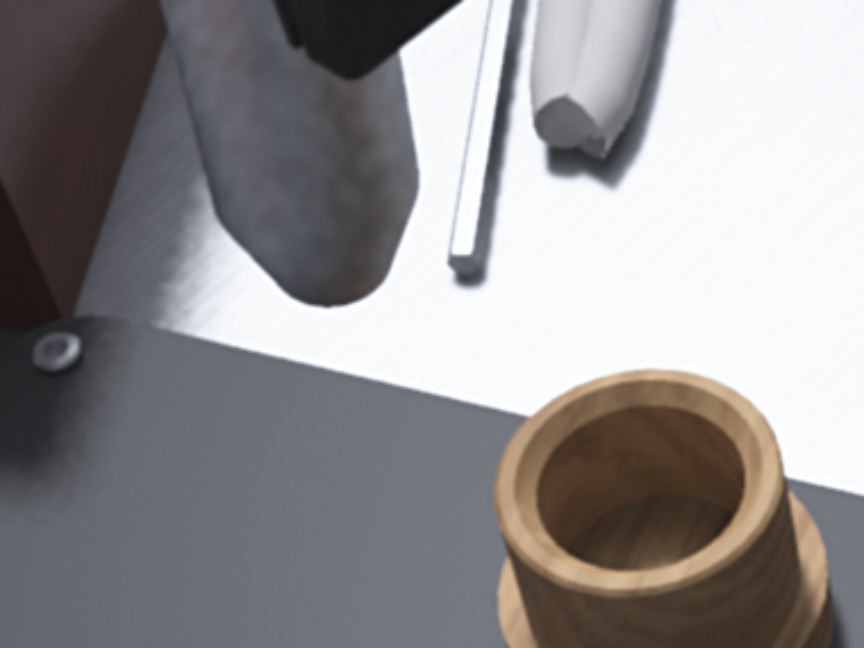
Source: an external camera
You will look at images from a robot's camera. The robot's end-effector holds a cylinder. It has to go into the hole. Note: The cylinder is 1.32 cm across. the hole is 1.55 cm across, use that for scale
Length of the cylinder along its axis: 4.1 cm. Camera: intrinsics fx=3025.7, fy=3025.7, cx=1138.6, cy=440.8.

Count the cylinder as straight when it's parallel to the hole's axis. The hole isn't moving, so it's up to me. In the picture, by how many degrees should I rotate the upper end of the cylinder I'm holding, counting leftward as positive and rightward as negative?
4°
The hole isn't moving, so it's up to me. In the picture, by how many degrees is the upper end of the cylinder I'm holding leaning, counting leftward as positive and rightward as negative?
-4°
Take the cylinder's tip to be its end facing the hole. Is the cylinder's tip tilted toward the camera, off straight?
No.
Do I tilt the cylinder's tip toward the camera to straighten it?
Yes.
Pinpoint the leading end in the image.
(332, 262)
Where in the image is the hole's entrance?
(638, 475)
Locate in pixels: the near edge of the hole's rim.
(663, 555)
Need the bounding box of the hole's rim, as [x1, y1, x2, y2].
[532, 394, 743, 560]
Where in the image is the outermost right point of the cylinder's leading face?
(391, 250)
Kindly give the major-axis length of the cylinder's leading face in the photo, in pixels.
121 px
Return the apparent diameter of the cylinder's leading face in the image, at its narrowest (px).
90 px
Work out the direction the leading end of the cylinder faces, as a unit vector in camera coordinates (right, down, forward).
[-0.09, 0.58, 0.81]
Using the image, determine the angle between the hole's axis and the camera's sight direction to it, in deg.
39°
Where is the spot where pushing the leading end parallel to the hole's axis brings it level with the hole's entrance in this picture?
(409, 496)
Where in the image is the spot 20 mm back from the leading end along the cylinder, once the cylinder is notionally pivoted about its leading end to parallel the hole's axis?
(261, 46)
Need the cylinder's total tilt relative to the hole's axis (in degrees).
6°
